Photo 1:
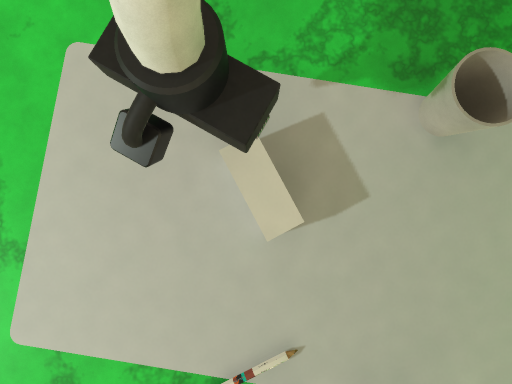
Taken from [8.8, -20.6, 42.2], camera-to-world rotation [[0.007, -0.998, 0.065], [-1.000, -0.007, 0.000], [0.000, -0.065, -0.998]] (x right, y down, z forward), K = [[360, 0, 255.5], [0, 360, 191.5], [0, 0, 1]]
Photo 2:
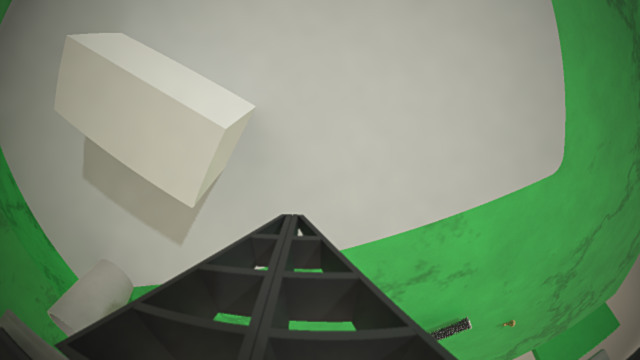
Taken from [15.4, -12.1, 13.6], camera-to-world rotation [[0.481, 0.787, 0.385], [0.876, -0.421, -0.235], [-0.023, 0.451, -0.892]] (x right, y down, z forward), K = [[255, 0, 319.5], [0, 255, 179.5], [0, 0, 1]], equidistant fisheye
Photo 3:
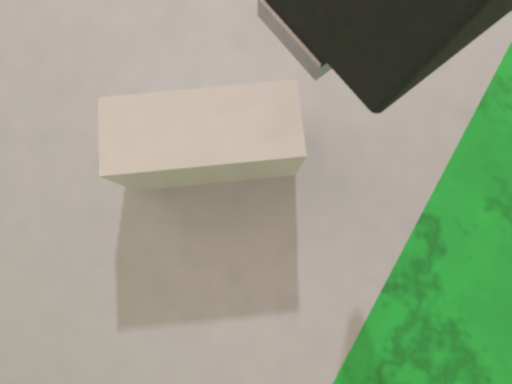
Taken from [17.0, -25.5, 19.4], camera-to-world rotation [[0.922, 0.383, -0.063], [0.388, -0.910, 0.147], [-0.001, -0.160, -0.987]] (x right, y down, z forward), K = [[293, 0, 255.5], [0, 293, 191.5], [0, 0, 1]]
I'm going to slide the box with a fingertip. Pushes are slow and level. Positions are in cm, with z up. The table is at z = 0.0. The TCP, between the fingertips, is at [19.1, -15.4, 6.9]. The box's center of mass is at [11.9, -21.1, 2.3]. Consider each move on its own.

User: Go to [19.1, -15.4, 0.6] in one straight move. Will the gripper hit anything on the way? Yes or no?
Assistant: No

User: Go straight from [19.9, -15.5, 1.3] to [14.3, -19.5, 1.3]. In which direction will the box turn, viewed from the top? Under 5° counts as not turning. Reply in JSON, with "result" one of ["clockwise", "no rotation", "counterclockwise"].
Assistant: {"result": "no rotation"}
